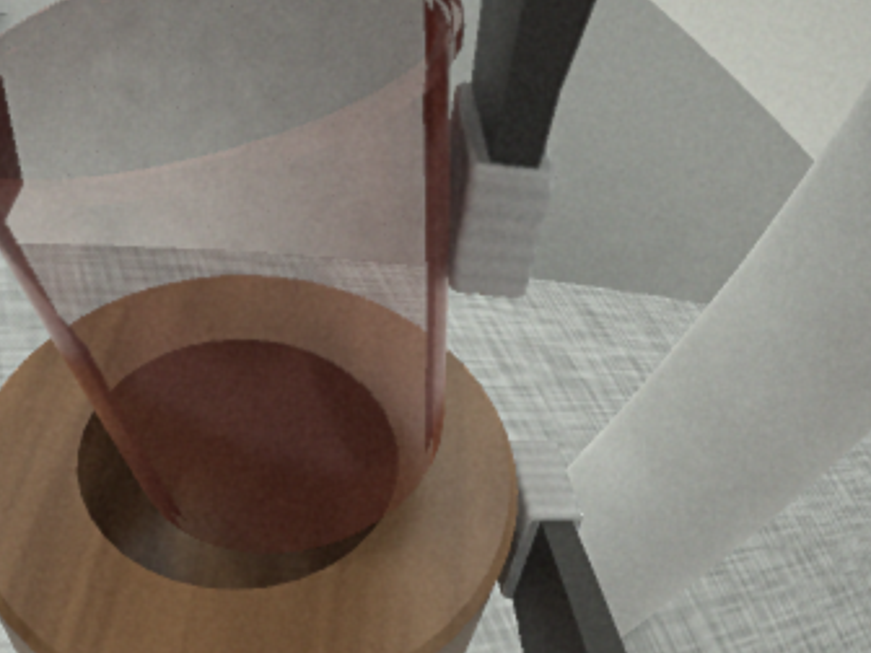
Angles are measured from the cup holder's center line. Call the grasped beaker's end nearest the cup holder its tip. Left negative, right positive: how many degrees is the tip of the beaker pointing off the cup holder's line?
11°

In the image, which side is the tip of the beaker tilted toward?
Right

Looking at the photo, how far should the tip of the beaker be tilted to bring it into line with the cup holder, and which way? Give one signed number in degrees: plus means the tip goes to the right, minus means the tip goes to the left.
-11°

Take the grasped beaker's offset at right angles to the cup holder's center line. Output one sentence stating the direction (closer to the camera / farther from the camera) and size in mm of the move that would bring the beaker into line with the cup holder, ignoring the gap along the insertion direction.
Move it 1.6 mm closer to the camera.

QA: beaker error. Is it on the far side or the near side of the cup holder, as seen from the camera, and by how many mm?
Far side, 1.6 mm

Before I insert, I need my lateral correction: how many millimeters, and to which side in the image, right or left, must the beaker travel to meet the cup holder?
6.9 mm, left
